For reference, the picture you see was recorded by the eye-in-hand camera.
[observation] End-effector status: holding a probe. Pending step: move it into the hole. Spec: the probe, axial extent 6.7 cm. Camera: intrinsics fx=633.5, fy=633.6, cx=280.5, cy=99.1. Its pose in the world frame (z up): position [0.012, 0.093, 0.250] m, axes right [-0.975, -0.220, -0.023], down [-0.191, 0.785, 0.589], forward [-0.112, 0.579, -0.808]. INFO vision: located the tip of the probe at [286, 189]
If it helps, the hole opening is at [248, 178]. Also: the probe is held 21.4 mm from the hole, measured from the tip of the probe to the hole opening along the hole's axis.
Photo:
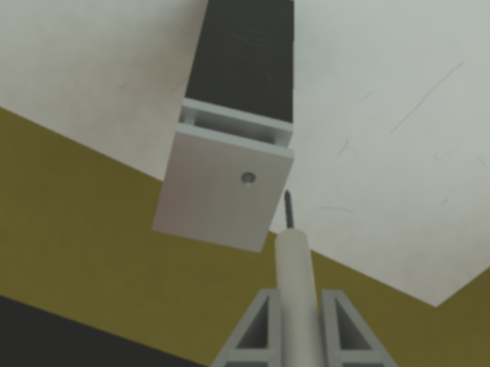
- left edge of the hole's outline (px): [241, 178]
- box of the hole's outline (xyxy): [241, 172, 255, 184]
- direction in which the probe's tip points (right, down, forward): [-0.04, -0.40, 0.91]
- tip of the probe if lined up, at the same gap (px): [245, 225]
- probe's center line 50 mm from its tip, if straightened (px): [290, 347]
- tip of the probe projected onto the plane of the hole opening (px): [285, 144]

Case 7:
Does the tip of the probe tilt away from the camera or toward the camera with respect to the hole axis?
away

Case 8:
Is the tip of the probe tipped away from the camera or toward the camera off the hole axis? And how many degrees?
away, 6 deg

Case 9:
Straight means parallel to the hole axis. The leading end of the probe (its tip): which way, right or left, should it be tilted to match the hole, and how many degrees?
Right, 2°

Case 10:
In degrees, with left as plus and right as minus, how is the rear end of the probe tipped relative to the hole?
-2°

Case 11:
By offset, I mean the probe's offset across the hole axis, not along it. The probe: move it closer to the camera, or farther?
Farther

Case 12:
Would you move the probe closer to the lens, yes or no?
No

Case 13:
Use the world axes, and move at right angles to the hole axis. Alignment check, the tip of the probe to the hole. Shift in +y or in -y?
+y

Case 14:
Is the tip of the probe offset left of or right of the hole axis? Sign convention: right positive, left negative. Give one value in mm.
11

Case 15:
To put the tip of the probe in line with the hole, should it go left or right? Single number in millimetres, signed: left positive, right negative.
11

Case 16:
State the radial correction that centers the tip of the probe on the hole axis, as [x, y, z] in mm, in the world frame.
[8.3, 14.6, 1.7]

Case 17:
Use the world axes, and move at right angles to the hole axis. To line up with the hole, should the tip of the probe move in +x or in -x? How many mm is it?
+x, 8 mm

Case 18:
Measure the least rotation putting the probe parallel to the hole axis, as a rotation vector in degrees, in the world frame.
[-7, 1, 0]
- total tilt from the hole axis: 7 deg
